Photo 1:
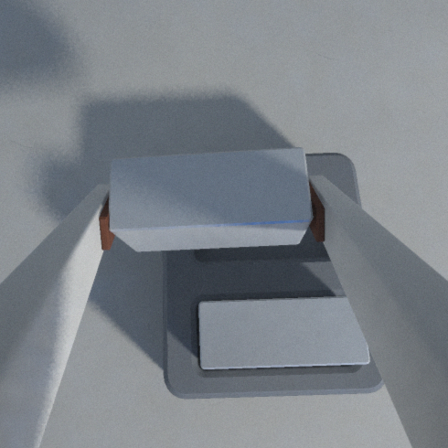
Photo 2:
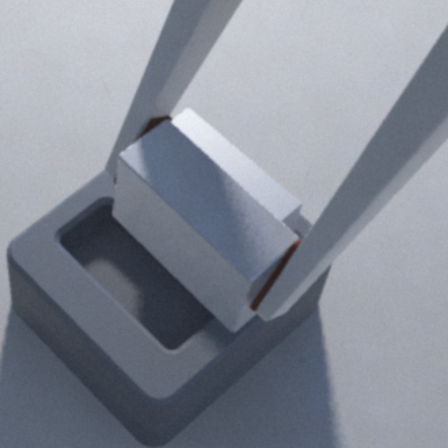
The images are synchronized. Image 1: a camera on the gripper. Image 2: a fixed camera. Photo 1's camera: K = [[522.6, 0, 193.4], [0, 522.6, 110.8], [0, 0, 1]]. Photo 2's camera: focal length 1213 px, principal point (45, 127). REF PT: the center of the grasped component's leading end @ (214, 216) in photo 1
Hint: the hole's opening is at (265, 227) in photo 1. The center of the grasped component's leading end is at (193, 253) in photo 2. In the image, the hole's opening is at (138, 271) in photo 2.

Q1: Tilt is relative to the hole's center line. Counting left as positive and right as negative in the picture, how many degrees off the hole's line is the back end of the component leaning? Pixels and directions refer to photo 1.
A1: 3.0°
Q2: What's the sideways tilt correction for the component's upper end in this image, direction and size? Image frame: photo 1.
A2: Right, 3.0°
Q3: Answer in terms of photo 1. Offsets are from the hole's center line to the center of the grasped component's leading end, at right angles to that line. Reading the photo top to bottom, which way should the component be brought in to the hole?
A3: Toward the top
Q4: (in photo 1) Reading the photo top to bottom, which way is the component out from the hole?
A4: Toward the bottom
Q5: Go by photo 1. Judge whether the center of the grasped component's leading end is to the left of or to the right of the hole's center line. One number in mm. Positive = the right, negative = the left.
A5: -19.6
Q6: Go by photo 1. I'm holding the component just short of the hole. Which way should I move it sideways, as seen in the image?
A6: Right.
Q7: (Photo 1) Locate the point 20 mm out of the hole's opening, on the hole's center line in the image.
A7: (270, 216)
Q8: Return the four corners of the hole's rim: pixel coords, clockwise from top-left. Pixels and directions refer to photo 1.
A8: (192, 199), (334, 194), (343, 255), (194, 261)
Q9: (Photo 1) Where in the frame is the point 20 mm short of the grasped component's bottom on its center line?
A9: (211, 202)
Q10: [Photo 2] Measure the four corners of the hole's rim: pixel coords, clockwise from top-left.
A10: (56, 237), (106, 198), (223, 307), (171, 351)
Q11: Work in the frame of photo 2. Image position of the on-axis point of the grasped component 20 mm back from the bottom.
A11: (201, 222)
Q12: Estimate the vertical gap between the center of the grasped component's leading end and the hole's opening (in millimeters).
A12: 35.4
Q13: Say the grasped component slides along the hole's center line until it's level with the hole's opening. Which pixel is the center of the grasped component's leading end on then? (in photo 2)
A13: (185, 306)
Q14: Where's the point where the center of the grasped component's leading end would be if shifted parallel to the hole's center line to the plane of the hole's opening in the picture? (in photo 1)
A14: (215, 236)
